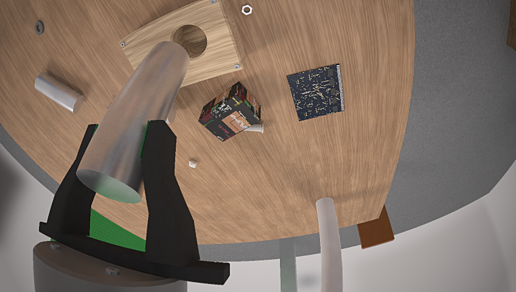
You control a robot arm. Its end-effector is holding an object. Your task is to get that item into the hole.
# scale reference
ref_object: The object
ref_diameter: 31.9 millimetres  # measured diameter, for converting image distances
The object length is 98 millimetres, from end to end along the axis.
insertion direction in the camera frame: [0.01, -0.72, 0.69]
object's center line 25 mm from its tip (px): (156, 80)

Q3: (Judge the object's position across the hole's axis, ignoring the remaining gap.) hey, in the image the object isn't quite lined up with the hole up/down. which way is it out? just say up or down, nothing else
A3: up
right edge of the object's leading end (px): (189, 58)
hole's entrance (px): (188, 42)
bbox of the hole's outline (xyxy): [171, 25, 206, 58]
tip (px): (169, 60)

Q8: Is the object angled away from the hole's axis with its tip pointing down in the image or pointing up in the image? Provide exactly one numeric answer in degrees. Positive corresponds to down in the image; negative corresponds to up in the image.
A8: -7

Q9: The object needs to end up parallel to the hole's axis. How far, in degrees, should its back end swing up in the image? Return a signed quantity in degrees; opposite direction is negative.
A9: 7

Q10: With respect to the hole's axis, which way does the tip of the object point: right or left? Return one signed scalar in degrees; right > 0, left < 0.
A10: 0
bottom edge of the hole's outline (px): (191, 58)
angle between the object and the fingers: 12°
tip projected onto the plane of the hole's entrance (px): (188, 40)
